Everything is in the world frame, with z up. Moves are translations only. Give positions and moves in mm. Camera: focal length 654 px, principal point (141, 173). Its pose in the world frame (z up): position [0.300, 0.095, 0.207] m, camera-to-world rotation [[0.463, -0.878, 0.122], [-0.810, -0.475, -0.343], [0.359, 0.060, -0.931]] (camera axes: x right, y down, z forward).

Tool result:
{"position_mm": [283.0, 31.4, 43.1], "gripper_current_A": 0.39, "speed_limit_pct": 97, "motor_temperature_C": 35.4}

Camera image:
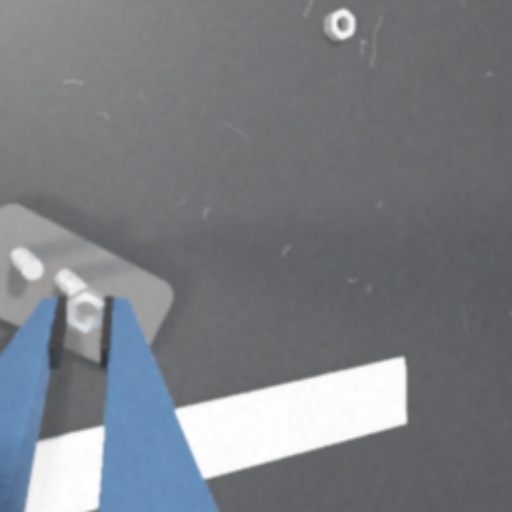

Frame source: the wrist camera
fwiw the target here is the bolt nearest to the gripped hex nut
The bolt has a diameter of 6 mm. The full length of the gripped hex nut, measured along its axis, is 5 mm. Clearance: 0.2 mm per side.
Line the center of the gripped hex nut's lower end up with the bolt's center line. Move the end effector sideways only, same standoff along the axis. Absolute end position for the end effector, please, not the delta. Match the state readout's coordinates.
[284.2, 30.6, 43.1]
